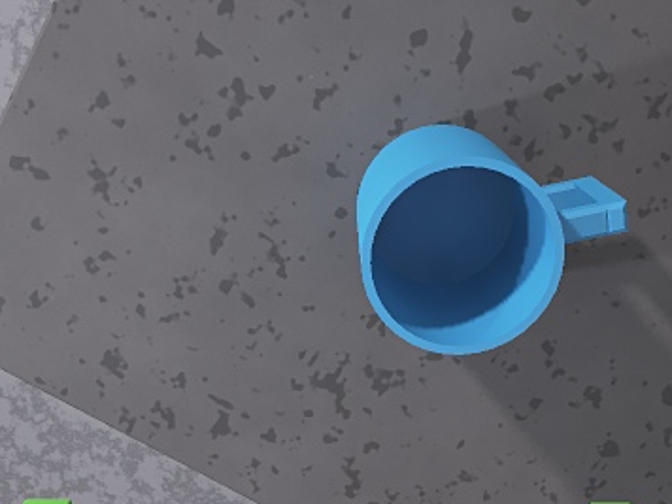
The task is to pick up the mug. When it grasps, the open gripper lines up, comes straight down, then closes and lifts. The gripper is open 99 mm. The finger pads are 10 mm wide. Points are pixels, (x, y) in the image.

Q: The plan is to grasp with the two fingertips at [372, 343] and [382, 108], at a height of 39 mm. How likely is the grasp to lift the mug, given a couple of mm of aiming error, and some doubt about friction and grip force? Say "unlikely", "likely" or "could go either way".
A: could go either way
